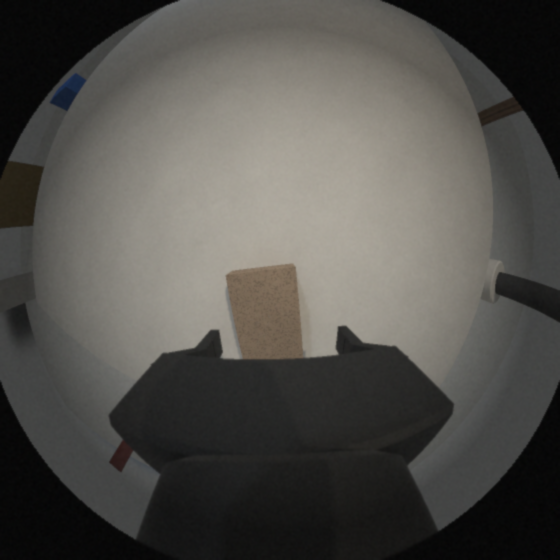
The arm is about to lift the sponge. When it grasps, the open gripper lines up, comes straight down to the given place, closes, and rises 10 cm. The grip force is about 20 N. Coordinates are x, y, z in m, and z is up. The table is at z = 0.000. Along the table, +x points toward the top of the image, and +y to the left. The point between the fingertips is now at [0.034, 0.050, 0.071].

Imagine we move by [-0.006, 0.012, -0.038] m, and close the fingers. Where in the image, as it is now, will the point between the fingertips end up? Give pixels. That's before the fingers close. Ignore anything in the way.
[265, 326]

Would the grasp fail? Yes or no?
Yes
